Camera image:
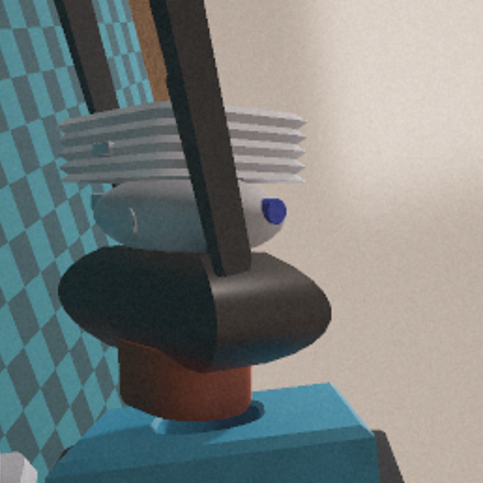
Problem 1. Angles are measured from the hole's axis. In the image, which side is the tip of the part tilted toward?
Left
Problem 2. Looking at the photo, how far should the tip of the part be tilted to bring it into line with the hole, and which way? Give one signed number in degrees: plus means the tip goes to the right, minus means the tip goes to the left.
6°
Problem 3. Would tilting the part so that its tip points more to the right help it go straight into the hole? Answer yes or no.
yes
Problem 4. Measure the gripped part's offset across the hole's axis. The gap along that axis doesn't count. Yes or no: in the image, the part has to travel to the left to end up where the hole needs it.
No
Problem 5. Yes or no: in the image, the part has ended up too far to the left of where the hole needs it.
Yes
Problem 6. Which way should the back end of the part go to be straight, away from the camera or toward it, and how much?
Away from the camera, 5 degrees.
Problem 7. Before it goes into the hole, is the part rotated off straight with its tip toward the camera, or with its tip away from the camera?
It's rotated with its tip away from the camera.
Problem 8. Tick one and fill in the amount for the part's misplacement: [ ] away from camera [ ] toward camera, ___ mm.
Toward camera, 4 mm
